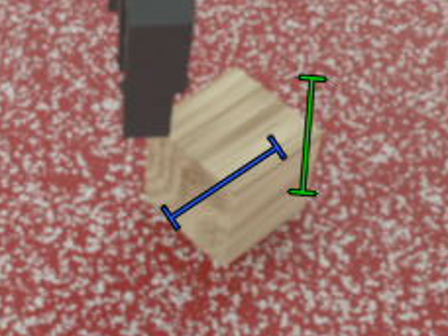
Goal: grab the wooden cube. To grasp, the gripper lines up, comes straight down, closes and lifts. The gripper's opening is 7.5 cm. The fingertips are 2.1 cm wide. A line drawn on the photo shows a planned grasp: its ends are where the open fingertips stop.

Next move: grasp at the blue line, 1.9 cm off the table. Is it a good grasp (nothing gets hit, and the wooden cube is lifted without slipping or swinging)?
Yes.
